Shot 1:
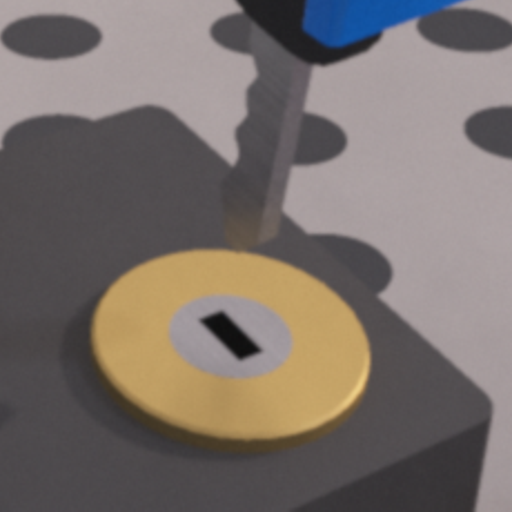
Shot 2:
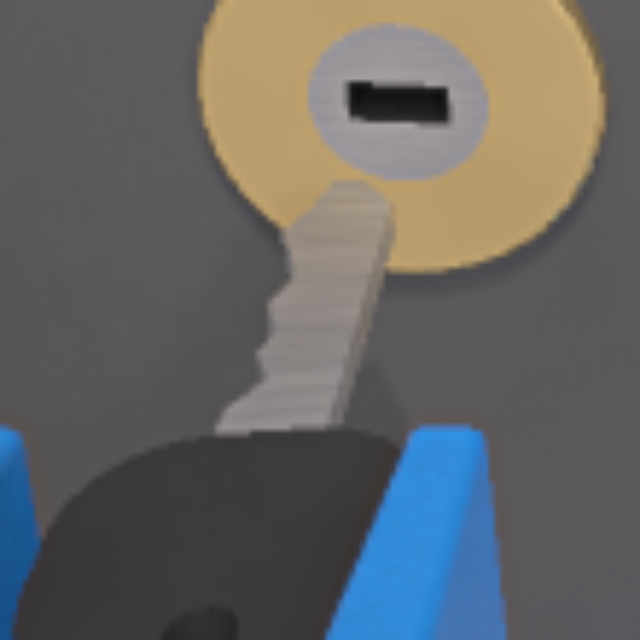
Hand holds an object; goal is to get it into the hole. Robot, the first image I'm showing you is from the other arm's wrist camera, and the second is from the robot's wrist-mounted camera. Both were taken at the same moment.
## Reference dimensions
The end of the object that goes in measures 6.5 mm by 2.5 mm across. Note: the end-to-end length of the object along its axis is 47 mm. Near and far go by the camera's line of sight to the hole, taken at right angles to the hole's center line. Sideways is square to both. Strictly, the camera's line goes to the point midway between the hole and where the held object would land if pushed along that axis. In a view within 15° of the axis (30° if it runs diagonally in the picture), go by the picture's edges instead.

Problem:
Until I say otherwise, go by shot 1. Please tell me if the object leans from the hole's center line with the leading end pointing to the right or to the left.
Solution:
left

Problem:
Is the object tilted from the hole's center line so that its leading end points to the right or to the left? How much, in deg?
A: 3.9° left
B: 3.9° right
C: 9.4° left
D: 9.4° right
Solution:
A

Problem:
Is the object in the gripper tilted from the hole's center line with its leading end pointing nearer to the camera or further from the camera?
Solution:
further

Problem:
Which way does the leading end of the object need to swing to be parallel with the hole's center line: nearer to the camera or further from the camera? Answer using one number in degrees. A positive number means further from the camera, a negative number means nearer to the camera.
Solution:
-5.0

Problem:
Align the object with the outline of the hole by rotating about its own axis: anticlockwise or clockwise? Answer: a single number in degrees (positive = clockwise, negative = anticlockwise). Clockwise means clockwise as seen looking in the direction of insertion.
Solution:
3.7

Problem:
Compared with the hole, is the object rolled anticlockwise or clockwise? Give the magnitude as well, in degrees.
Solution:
3.7° anticlockwise

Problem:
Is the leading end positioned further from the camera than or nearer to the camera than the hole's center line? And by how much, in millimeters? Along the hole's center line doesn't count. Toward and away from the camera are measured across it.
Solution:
0.0 mm
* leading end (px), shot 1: (240, 243)
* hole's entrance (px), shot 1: (230, 335)
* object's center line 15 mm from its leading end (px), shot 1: (265, 124)
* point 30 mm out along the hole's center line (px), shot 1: (259, 81)
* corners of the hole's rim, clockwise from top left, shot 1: (197, 319), (222, 310), (263, 351), (239, 361)
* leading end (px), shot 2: (350, 196)
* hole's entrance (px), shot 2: (398, 103)
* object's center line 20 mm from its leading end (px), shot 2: (289, 389)
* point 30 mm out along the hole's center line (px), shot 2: (258, 372)
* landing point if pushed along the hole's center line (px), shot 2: (398, 103)
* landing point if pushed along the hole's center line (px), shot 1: (230, 335)
